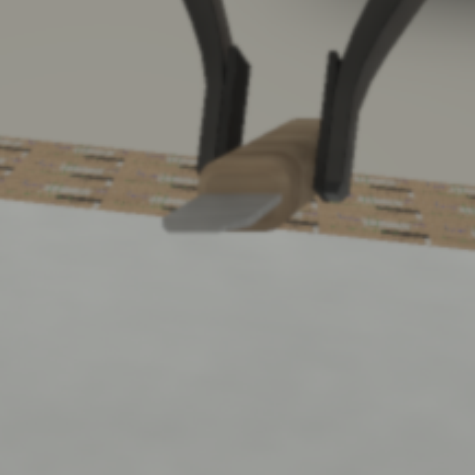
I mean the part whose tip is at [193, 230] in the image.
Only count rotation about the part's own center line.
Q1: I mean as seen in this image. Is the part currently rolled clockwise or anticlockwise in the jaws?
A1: Anticlockwise

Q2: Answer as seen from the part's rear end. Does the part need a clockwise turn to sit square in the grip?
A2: No

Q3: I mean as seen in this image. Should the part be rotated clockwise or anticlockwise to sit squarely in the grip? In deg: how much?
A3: 5.7° clockwise

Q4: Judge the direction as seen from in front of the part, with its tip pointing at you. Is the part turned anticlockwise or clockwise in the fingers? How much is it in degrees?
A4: 5.7° anticlockwise
